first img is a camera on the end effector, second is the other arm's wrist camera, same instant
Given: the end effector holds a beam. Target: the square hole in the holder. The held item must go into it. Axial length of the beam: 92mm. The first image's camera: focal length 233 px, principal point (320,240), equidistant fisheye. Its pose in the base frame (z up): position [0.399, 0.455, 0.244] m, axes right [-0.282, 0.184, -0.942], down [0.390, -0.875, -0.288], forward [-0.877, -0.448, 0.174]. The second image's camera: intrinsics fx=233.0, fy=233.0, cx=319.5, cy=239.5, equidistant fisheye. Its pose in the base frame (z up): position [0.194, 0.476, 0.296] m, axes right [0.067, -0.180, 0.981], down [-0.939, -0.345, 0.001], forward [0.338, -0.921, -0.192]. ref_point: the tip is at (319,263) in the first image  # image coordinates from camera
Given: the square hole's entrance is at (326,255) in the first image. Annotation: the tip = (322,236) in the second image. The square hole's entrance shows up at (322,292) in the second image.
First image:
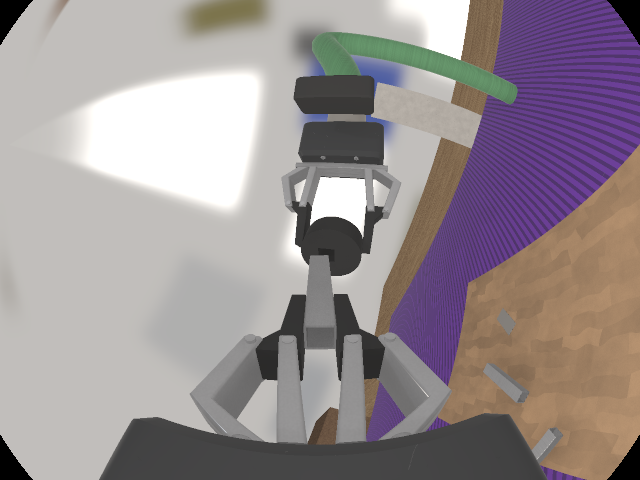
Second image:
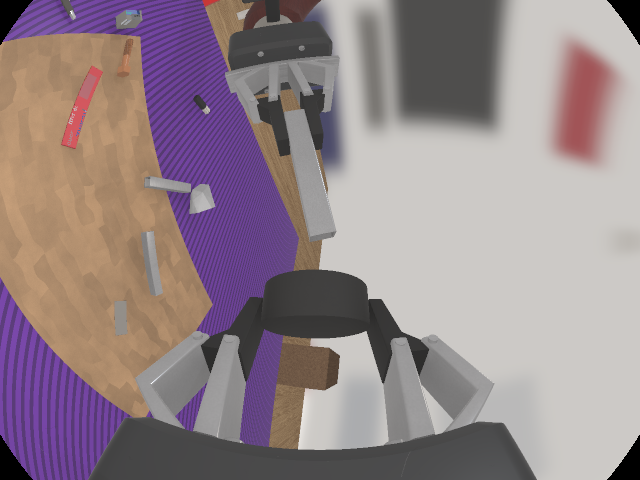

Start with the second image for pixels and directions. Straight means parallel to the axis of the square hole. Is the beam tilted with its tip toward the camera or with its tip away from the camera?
It's tilted 22° with its tip away from the camera.
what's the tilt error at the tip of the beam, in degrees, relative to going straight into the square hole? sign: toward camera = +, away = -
-22°
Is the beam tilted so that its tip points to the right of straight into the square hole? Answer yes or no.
yes
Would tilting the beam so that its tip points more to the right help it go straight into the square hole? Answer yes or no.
no
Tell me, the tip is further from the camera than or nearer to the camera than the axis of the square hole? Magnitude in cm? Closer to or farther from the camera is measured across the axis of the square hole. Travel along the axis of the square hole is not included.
nearer, 1.52 cm
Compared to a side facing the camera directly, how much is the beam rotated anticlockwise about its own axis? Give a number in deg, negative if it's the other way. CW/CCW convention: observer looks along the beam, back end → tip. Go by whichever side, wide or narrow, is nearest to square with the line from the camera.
6
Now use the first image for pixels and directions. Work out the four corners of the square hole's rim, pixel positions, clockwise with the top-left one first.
(317,247), (334,249), (334,261), (319,260)
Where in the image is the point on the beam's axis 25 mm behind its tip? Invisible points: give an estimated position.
(319,277)
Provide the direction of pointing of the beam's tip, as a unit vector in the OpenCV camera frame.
[-0.01, -0.28, 0.96]
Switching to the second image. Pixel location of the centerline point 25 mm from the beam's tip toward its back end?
(313,197)
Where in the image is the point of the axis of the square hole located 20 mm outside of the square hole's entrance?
(322,262)
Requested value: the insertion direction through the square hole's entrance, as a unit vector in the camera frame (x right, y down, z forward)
[-0.01, 0.83, -0.56]
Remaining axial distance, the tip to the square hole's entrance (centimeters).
2.84 cm
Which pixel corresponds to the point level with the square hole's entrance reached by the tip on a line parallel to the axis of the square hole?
(322,282)
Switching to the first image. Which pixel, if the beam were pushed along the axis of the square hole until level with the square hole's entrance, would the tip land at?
(326,242)
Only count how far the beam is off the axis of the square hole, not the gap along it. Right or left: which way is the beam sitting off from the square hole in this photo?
left
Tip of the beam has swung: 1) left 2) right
1
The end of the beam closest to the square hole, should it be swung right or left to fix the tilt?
It should be swung right.
